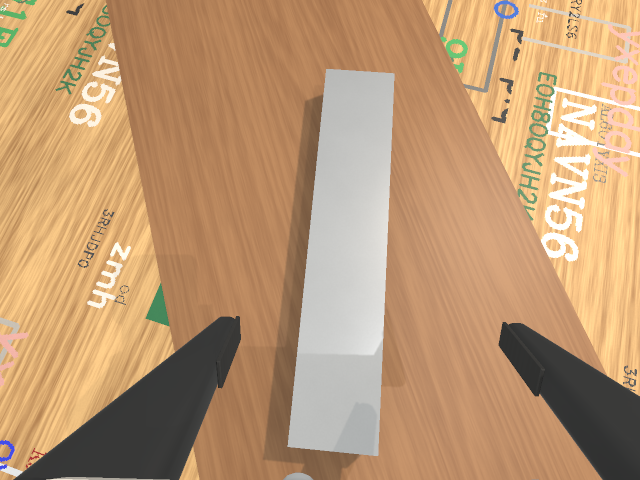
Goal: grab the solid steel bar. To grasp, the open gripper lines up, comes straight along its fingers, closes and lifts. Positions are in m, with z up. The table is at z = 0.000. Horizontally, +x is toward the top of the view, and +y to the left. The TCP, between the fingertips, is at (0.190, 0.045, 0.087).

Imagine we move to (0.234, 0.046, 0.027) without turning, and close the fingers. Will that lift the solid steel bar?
No

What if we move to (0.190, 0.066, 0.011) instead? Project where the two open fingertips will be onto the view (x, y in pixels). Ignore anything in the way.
(229, 338) and (390, 342)

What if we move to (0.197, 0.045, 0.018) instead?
(270, 321) and (436, 325)
